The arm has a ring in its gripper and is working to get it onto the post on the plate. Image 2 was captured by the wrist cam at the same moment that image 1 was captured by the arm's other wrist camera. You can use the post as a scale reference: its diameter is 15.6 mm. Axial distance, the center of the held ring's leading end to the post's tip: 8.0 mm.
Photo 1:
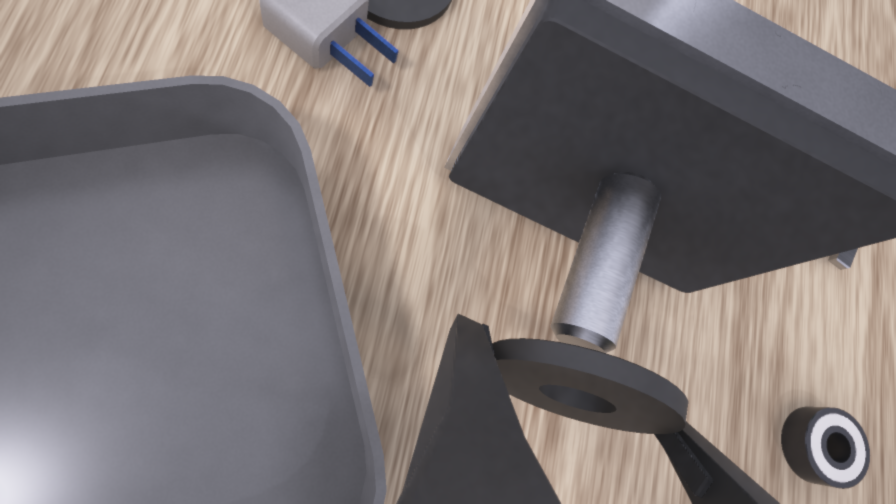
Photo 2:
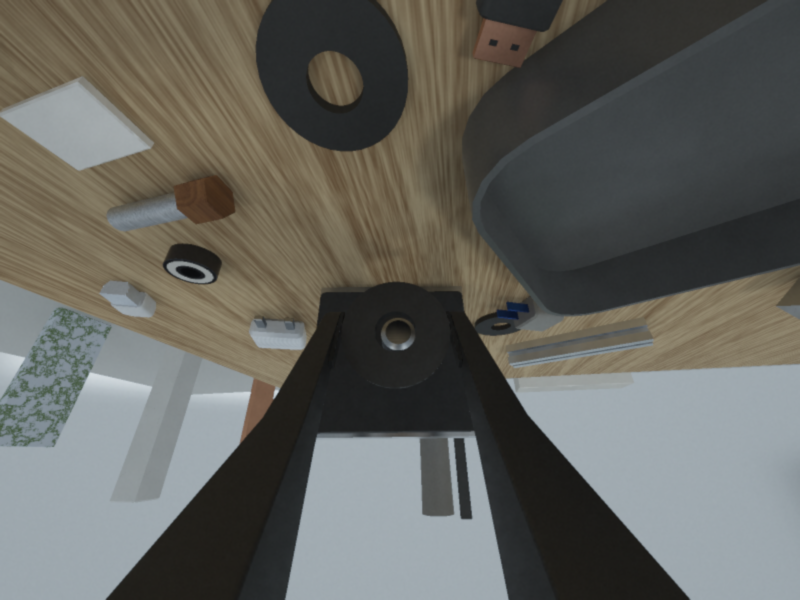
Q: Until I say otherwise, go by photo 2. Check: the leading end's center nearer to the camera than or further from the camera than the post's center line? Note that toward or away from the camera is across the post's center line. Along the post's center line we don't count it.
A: Nearer
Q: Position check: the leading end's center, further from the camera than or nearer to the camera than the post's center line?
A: Nearer
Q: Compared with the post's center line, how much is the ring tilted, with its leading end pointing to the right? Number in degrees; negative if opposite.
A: 2
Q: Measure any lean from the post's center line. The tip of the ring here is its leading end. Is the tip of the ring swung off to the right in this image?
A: Yes.
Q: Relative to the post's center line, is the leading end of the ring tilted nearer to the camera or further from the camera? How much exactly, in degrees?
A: 6 degrees further
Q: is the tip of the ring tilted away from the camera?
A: yes
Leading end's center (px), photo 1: x=581, y=378
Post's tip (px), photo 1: x=580, y=344
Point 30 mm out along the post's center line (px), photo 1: x=538, y=473
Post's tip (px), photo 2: x=398, y=331
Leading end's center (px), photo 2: x=395, y=334
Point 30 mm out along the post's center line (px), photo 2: x=398, y=300
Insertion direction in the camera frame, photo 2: [0.00, 0.47, 0.88]
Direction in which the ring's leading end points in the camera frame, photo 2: [0.03, 0.37, 0.93]
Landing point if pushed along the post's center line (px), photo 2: x=396, y=340
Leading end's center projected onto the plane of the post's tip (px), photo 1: x=592, y=345
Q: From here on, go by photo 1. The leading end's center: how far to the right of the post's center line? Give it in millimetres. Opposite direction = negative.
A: 2.5
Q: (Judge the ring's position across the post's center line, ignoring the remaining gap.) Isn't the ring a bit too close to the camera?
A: Yes
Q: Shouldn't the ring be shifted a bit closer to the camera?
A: No
